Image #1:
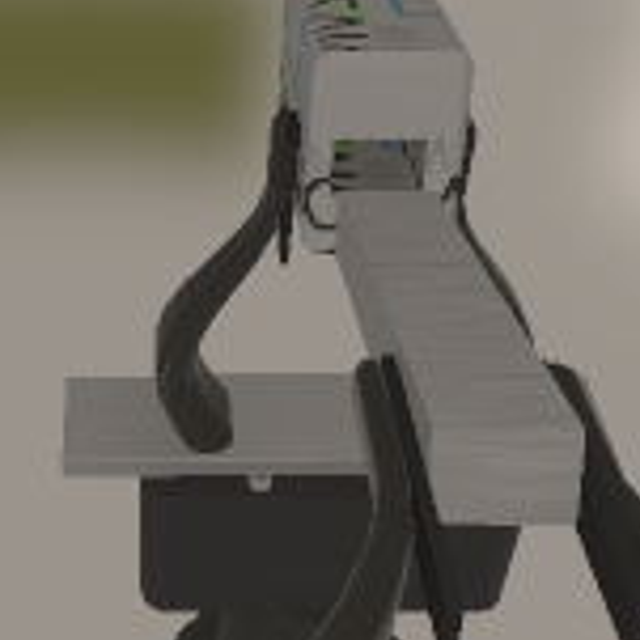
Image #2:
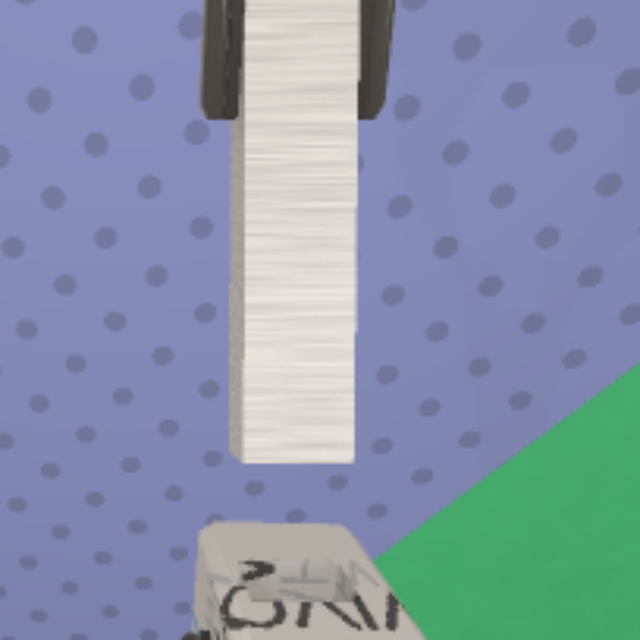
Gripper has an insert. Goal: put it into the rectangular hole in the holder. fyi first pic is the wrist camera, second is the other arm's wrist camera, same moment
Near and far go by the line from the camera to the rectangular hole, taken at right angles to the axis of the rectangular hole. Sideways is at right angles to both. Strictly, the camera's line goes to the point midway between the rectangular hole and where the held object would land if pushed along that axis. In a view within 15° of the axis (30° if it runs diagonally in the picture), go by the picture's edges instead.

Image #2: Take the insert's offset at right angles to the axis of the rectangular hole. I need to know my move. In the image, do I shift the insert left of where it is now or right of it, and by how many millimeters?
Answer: Right of it, 2.9 mm

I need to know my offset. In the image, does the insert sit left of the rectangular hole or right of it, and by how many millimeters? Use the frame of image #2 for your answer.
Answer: Left of it, 2.9 mm

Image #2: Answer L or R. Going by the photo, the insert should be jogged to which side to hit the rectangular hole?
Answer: R

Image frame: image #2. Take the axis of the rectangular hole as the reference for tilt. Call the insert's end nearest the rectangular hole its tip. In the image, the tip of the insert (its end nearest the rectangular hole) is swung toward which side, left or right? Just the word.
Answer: right

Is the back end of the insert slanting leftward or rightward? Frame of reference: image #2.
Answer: It slants leftward.

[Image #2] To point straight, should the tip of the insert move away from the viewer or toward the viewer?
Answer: away
